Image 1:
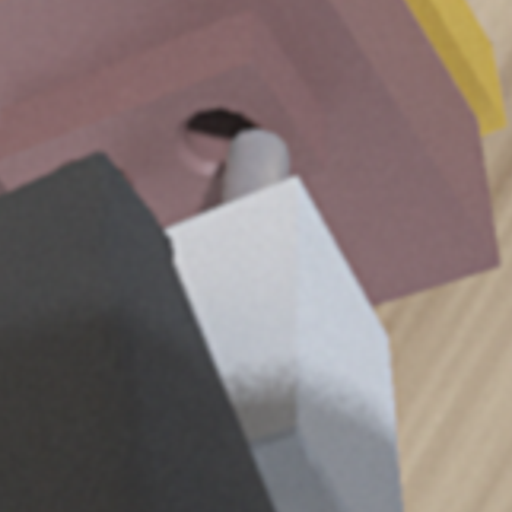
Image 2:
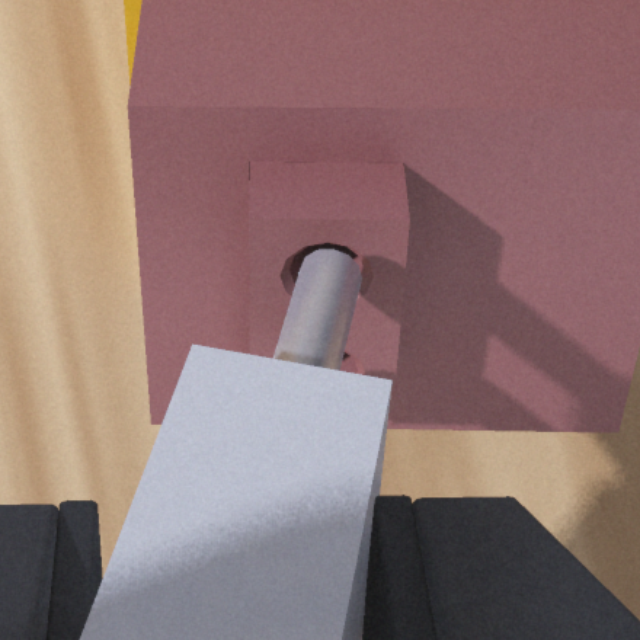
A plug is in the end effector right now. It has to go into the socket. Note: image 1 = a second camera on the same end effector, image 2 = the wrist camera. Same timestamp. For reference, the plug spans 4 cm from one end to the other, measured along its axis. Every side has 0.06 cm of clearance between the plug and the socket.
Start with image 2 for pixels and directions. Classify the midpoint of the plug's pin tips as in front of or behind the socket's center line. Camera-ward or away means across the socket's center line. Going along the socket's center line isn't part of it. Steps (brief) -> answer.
Image 2: tip at (326, 333), socket at (324, 327)
Image 1: tip at (188, 186), socket at (154, 167)
Let g be the gap along the axis, d the offset away from image 2's camera, and s the offset to the right in image 2
s ≈ 0.1 mm
In image 2 it looks 0.4 mm out along the axis: 0.74 g + 0.68 d = 0.4
In image 1 it looks 2.7 mm across the axis (right is positive): -0.78 d + 0.62 s = 2.7
Solving: g = 3.6 mm, d = -3.4 mm
Answer: In front

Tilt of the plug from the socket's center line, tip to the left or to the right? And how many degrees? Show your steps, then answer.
Tip at (326, 333)
20 mm back along its center line: (275, 528)
If it were straight, that would be at (335, 555)
The difference has a component of 58.7 px to the left
At about 14.9 px/mm, that's 58.7 / 14.9 = 3.9 mm
Its back end leans asin(3.9 / 20) = 11° that way, so its tip points to the right
Answer: Right, 11°

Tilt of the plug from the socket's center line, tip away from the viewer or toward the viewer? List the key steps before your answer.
If it were straight, the plug would be seen about 48° from end-on
It's seen about 42° from end-on
Its back end leans 48 - 42 = 6° toward the viewer, so its tip points away from the viewer
Answer: Away
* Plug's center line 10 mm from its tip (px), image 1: (178, 261)
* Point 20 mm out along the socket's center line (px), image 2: (332, 538)
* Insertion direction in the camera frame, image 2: [0.04, -0.61, 0.79]
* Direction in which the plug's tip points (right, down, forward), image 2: [0.24, -0.51, 0.83]
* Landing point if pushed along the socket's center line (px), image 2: (325, 299)
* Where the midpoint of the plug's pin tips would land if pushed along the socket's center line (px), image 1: (191, 153)
